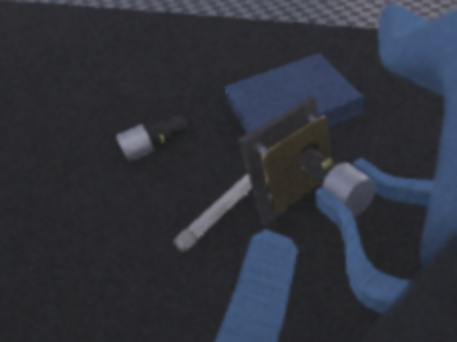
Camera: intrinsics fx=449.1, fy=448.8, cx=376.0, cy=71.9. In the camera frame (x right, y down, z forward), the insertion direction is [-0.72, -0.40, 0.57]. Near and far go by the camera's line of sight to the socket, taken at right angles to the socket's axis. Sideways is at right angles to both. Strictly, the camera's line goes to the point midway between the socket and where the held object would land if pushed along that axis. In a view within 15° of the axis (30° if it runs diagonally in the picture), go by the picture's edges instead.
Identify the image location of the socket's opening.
[309, 150]
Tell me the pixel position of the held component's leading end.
[307, 157]
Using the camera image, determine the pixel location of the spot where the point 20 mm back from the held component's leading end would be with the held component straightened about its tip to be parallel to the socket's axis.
[329, 175]
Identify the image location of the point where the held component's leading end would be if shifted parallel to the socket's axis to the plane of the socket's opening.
[304, 155]
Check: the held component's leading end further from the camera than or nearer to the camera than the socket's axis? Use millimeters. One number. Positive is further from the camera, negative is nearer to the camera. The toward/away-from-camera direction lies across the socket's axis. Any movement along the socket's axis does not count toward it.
-0.4
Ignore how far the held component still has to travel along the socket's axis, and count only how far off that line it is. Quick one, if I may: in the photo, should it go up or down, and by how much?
Up, 4.1 mm
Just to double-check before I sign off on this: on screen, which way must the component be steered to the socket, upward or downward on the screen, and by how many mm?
Upward, 4.1 mm
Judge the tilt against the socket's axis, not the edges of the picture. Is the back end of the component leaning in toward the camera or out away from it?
toward
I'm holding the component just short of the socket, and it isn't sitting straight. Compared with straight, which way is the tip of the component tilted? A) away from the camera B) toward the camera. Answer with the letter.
A
